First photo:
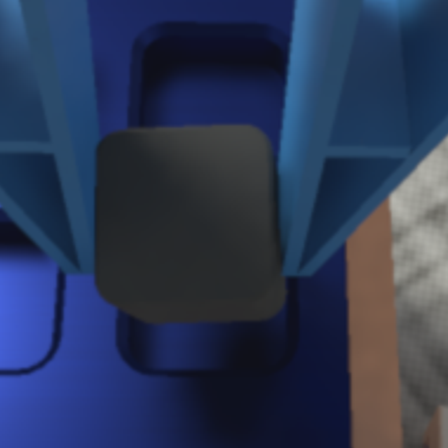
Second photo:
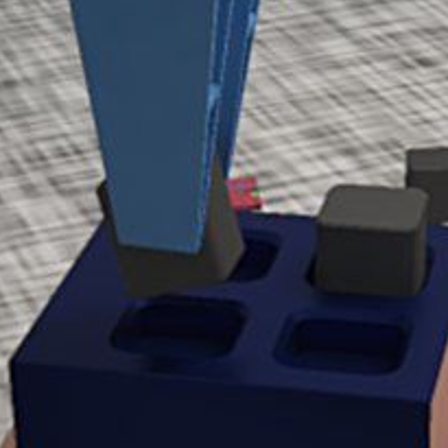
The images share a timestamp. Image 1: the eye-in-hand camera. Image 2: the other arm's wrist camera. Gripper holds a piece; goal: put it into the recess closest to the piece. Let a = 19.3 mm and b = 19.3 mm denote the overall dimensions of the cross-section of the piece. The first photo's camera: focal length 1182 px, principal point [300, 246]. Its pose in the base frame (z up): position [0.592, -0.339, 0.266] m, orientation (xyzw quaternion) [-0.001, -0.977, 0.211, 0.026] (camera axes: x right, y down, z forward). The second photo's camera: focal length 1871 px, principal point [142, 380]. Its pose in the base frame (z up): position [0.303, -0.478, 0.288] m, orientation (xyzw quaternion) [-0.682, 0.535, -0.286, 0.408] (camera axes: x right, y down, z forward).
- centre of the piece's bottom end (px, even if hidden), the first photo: [206, 244]
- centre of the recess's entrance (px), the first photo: [208, 290]
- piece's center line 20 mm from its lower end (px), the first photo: [184, 216]
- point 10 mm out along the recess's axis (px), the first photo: [206, 259]
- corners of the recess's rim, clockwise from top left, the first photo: [132, 218], [286, 220], [288, 366], [125, 365]
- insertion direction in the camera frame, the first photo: [-0.05, 0.41, 0.91]
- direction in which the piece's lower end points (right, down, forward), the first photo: [0.04, 0.15, 0.99]
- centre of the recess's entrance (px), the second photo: [180, 325]
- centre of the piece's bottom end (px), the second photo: [187, 273]
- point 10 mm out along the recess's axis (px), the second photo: [178, 277]
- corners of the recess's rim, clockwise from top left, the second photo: [141, 295], [247, 304], [222, 357], [111, 347]
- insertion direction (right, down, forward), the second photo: [0.05, 0.86, 0.50]
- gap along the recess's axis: 10.9 mm
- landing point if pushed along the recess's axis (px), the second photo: [189, 326]
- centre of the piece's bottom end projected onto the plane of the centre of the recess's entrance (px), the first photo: [208, 278]
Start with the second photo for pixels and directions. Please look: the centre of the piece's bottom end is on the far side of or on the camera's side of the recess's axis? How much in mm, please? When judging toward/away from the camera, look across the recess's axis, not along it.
camera's side, 0.4 mm
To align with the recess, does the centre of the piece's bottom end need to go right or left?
left
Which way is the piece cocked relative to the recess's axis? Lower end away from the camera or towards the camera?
towards
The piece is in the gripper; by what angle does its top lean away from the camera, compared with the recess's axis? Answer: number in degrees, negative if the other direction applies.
9
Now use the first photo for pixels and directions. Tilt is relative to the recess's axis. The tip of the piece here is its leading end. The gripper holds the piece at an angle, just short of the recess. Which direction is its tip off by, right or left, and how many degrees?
Right, 6 degrees
